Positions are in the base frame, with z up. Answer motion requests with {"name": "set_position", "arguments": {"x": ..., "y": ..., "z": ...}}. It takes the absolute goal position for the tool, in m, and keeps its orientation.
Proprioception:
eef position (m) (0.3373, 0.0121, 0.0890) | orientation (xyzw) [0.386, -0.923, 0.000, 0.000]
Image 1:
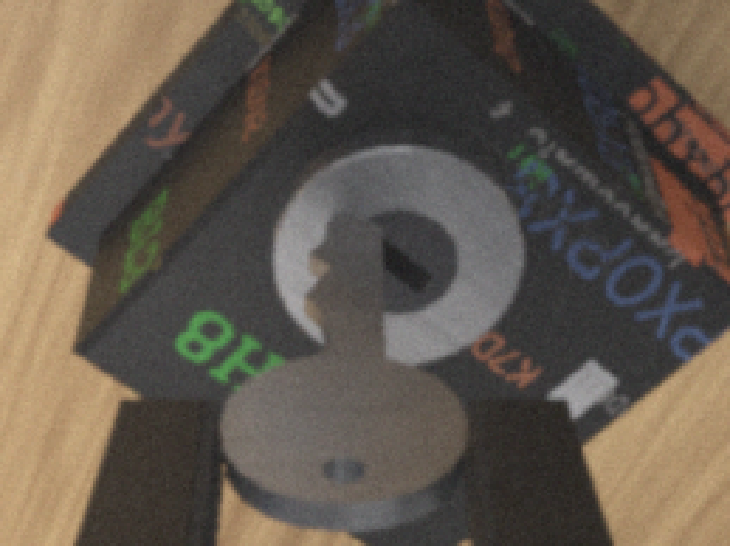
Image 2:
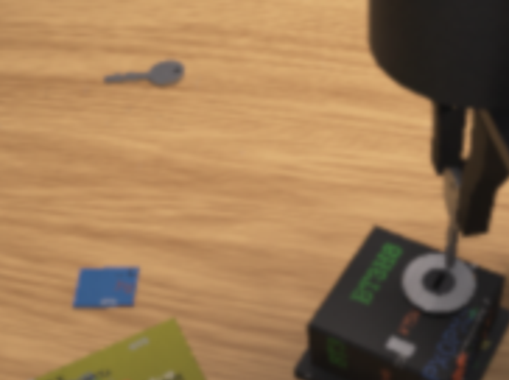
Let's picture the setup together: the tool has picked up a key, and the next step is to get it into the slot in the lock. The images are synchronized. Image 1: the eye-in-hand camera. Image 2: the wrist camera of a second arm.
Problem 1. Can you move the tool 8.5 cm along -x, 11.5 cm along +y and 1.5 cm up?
{"name": "set_position", "arguments": {"x": 0.2523, "y": 0.1271, "z": 0.1040}}
